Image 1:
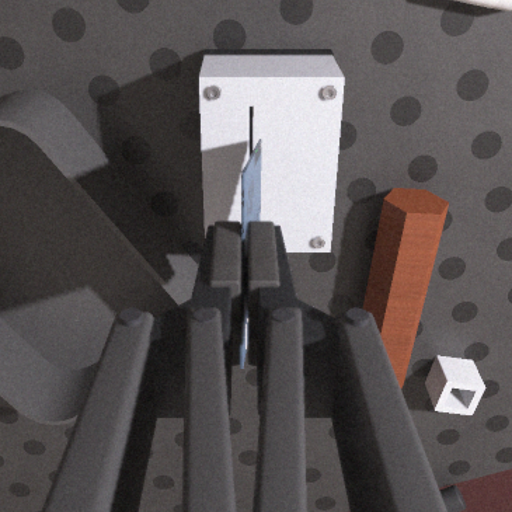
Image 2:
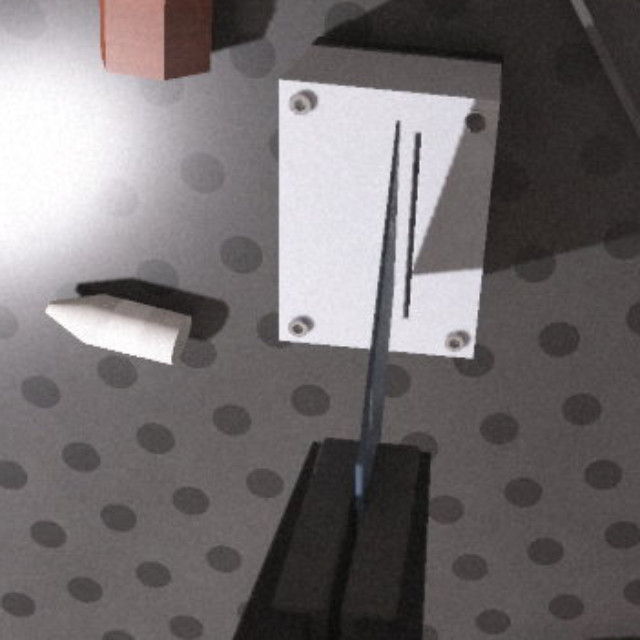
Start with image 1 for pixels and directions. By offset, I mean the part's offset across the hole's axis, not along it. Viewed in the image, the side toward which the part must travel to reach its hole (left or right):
Left
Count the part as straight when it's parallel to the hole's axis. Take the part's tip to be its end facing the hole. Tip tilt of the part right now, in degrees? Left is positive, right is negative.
-3.8°
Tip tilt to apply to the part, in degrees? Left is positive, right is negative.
+3.8°
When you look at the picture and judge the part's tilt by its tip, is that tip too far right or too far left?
The tip is too far right.
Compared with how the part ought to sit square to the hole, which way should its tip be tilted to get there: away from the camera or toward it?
Toward it
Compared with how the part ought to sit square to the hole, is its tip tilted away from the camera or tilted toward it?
Away from the camera
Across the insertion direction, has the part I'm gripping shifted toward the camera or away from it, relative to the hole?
It has shifted away from the camera.
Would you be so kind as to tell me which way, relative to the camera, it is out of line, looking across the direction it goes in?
Away from the camera
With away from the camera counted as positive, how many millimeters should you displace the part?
-10.4 mm
